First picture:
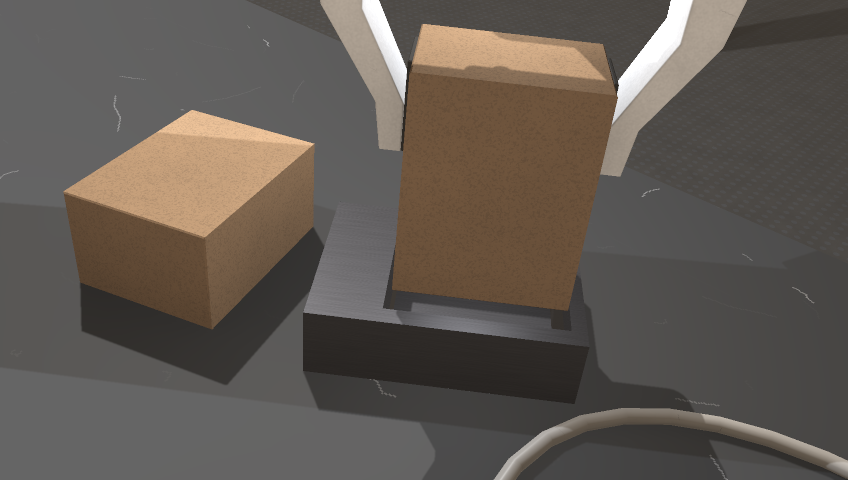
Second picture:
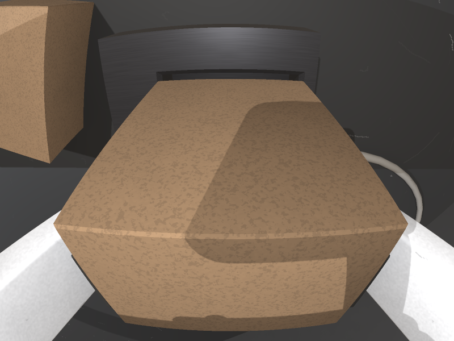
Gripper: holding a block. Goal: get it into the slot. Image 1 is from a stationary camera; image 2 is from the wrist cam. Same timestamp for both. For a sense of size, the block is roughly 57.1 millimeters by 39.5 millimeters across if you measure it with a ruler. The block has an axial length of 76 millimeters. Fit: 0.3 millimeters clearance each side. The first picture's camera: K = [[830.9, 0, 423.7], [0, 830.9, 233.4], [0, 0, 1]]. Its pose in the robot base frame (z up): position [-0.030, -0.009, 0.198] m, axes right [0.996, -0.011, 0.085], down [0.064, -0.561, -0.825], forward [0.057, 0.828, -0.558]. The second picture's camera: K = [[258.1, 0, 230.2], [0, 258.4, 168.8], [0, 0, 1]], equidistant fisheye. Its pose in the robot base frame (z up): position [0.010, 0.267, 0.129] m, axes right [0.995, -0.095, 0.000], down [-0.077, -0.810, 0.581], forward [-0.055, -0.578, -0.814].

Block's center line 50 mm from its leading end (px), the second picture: [230, 208]
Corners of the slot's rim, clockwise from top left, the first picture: [402, 237], [558, 255], [565, 326], [389, 305]
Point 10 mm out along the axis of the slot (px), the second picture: [230, 128]
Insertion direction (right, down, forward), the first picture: [-0.09, 0.83, 0.56]
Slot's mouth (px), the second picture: [230, 118]
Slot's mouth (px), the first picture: [478, 279]
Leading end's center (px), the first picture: [481, 265]
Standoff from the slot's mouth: 5.9 mm
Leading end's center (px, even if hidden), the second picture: [230, 124]
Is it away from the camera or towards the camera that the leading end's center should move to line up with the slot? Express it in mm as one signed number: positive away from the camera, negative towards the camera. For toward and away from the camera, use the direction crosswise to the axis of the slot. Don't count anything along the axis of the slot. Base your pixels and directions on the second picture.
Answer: -0.1
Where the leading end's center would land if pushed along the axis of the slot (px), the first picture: [479, 279]
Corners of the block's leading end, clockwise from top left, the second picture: [159, 81], [301, 81], [291, 162], [170, 162]
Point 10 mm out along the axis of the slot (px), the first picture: [482, 255]
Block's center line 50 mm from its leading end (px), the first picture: [501, 135]
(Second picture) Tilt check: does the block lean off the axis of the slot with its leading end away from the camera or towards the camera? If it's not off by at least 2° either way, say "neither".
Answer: neither
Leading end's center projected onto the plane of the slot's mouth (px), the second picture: [230, 118]
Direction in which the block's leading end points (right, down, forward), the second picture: [0.00, -0.58, 0.81]
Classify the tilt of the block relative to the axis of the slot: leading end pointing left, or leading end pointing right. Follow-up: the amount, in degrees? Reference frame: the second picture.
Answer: 0°
